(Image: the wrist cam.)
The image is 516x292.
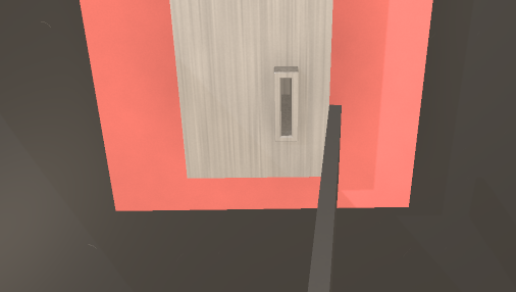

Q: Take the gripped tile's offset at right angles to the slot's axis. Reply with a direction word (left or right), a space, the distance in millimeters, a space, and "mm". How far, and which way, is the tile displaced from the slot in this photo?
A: right 15.2 mm
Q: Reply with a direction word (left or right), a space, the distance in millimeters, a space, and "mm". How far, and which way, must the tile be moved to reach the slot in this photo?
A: left 15.2 mm
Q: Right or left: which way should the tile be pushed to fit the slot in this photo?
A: It should be pushed to the left.
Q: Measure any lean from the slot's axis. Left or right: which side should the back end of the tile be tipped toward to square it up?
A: Right
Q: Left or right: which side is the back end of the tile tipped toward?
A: Left
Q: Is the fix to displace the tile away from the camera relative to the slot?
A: Yes
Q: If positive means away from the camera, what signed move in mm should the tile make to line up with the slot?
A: +10.4 mm
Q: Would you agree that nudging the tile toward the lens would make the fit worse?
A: Yes
